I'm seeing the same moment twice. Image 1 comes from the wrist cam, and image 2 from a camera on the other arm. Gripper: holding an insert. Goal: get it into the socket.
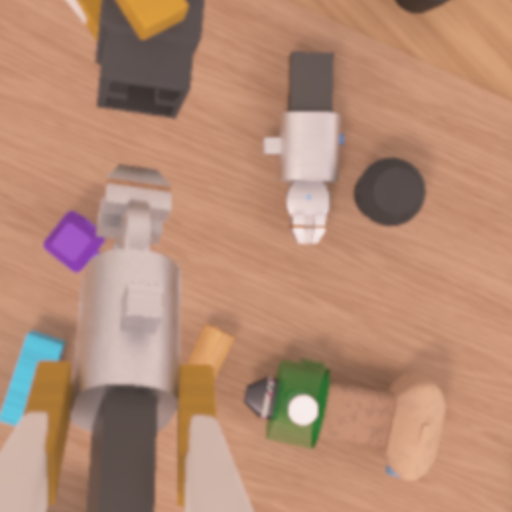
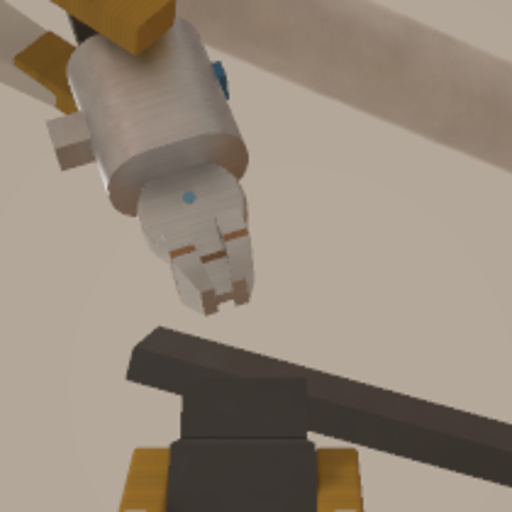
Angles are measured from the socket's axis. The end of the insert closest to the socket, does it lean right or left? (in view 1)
It leans left.

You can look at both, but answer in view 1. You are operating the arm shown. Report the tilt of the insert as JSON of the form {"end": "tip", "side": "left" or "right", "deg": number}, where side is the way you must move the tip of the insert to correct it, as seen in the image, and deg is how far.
{"end": "tip", "side": "right", "deg": 2.1}

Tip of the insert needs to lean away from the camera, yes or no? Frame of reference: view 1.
No

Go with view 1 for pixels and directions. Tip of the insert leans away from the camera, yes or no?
Yes

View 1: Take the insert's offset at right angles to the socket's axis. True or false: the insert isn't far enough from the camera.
True

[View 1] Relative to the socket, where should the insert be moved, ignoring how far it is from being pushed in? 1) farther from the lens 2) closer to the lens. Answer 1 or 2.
1

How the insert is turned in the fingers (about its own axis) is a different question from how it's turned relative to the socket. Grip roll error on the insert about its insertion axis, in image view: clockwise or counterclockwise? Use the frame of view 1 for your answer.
clockwise

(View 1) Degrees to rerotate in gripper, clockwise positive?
-10.9°
